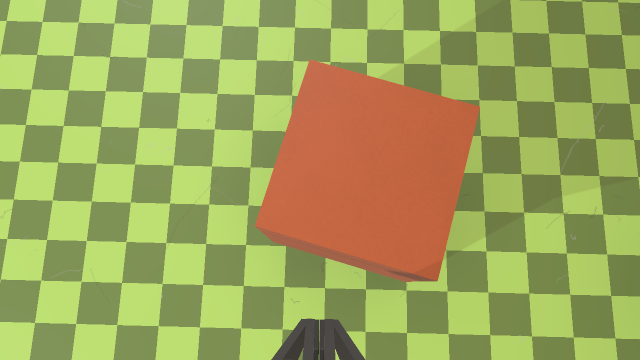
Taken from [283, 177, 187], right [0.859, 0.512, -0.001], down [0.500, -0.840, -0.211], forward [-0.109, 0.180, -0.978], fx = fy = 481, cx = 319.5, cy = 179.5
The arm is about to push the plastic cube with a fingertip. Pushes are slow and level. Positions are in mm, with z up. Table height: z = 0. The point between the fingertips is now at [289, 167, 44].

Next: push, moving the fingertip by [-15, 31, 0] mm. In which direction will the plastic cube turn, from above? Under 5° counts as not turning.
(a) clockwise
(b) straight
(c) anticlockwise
a

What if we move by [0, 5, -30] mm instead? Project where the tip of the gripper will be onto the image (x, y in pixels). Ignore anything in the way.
[326, 307]
